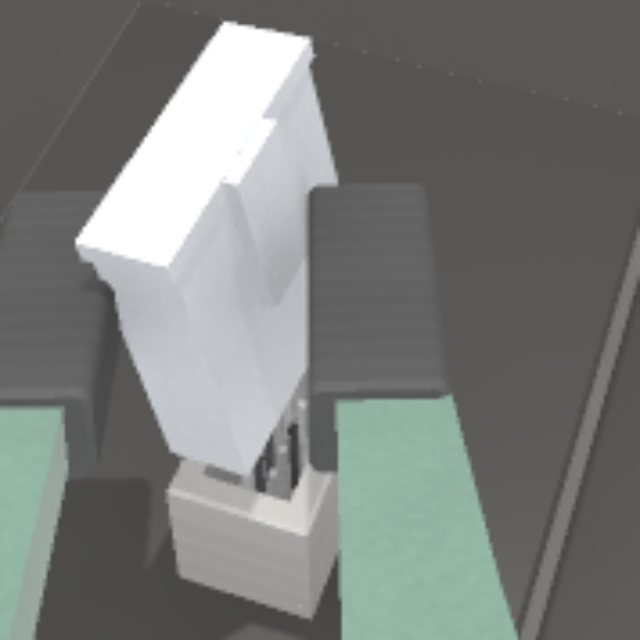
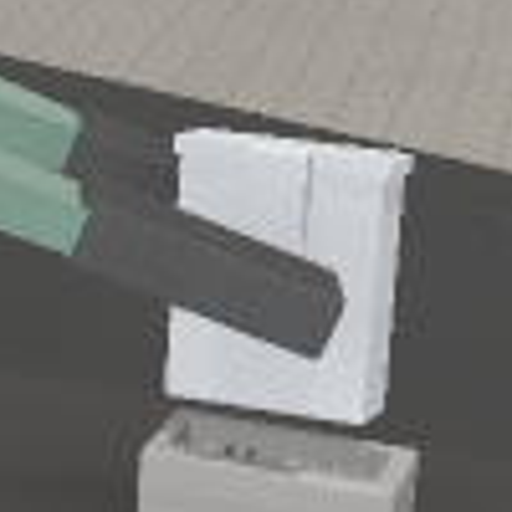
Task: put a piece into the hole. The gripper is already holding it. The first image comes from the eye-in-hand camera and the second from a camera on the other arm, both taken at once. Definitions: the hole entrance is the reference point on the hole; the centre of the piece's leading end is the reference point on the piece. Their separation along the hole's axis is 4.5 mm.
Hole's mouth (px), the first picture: (294, 379)
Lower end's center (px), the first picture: (269, 358)
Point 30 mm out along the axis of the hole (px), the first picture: (281, 155)
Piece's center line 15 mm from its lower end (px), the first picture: (234, 250)
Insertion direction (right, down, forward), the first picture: [0.02, 0.73, 0.68]
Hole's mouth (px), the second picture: (281, 448)
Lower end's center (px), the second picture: (274, 404)
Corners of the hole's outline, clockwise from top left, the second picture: (190, 417), (393, 453), (376, 481), (168, 443)
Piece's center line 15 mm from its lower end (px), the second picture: (284, 270)
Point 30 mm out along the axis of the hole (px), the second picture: (301, 189)
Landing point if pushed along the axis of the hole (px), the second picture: (271, 441)
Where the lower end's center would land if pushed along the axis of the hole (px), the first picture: (271, 388)

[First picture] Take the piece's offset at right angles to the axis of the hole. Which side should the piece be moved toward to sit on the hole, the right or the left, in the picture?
right

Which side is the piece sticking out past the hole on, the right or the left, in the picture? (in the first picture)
left

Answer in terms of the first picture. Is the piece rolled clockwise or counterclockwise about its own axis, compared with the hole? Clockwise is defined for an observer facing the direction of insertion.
Clockwise

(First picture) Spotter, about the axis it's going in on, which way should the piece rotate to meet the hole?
Counterclockwise

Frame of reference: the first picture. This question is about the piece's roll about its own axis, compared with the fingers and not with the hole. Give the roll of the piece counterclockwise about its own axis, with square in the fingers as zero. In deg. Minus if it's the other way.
-26

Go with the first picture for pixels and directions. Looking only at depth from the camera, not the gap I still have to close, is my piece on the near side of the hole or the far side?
It's on the near side.

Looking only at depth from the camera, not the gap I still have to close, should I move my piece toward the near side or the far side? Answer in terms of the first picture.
Toward the far side.

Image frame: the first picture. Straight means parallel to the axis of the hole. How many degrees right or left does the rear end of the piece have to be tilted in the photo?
9° right.

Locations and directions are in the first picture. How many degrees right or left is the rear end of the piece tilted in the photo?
9° left.

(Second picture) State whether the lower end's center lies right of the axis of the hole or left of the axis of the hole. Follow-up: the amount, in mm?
1.1 mm left

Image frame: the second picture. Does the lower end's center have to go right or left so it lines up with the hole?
Right
